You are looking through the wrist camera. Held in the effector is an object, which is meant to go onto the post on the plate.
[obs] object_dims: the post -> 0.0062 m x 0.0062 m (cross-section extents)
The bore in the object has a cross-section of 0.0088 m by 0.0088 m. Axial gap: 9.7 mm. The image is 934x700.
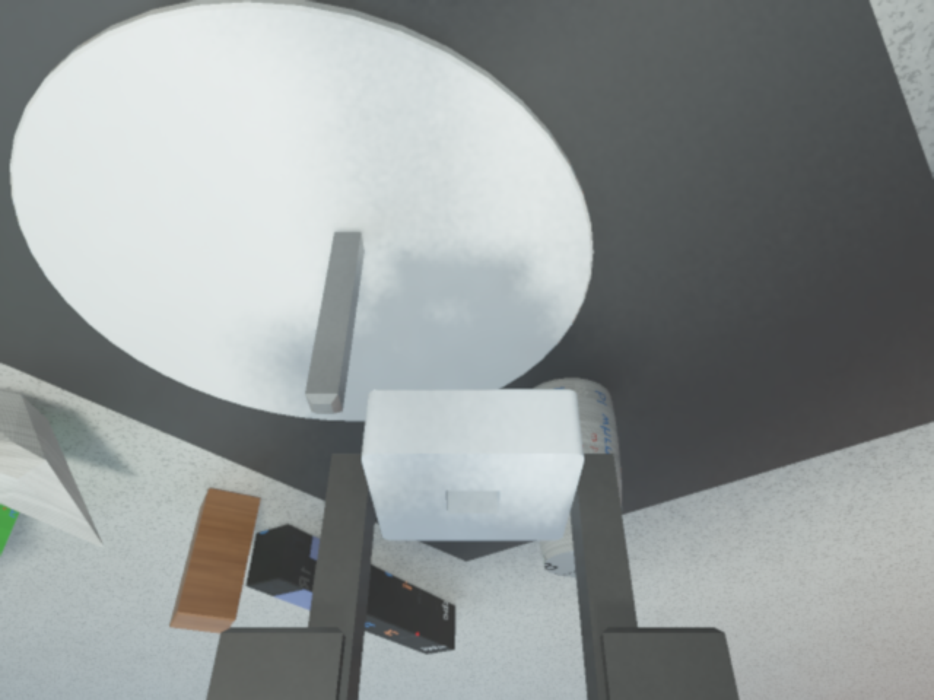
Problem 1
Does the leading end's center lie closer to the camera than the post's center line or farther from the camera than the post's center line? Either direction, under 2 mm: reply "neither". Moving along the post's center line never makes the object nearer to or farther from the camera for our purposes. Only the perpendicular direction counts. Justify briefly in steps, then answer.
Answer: Leading end at x=472, y=441, post at x=323, y=408
Gap along the axis ≈ 9.7 mm
Pushed straight on, it lands at x=472, y=395
Its miss has a component of 24.5 px closer to the camera
Scale that way ≈ 2.9 px/mm
Offset = 24.5 / 2.9 = 8.4 mm
Answer: closer
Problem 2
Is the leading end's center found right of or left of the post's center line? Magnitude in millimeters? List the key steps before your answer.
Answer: Leading end at x=472, y=441, post at x=323, y=408
Gap along the axis ≈ 9.7 mm
Pushed straight on, it lands at x=472, y=395
Its miss has a component of 148.0 px right
Scale that way ≈ 5.38 px/mm
Offset = 148.0 / 5.38 = 27.5 mm
Answer: 27.5 mm right
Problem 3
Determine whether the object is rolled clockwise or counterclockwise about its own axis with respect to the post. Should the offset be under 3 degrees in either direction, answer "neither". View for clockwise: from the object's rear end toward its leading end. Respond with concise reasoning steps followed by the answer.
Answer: Across its leading end, its midline runs from x=379, y=441 to x=566, y=441
Matched to the post, that would run from x=379, y=441 to x=566, y=441
So it's rolled about 0°
Answer: neither
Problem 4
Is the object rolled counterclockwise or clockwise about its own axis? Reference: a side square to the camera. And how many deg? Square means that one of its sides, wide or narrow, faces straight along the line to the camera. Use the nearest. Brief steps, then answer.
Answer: Across its leading end, its midline runs from x=379, y=441 to x=566, y=441
Square to the camera, that would run from x=379, y=441 to x=566, y=441
So it's rolled about 0°
Answer: 0 degrees
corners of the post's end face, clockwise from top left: x=312, y=403, x=330, y=403, x=333, y=413, x=315, y=413
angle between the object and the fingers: 0 degrees
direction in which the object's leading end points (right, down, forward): [0.00, -0.80, 0.60]
